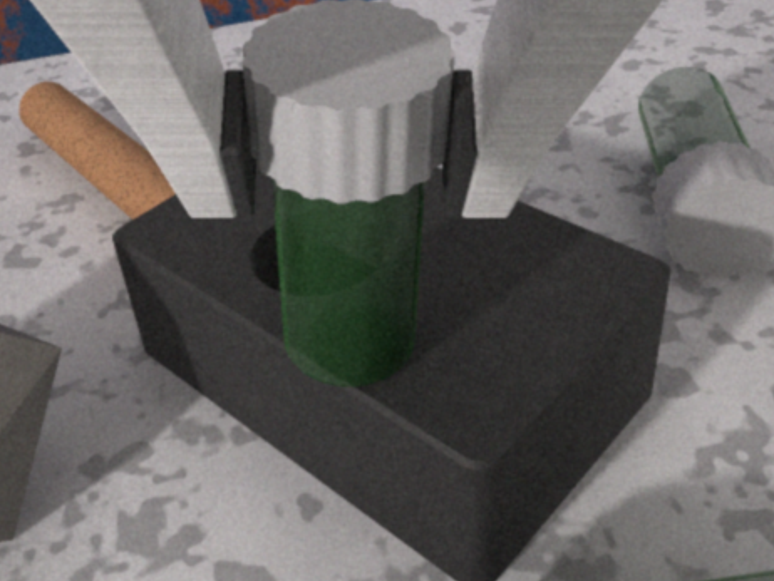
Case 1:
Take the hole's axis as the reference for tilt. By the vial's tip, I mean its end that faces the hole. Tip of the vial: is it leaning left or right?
Left.
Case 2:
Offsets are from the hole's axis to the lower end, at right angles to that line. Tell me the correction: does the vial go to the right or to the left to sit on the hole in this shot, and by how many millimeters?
To the left, 3.7 millimeters
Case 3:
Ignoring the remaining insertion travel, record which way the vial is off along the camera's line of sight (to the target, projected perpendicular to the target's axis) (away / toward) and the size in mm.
Toward, 24.6 mm
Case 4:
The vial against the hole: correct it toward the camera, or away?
away
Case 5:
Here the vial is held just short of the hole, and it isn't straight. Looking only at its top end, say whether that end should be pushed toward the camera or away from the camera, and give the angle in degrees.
Away from the camera, 5°
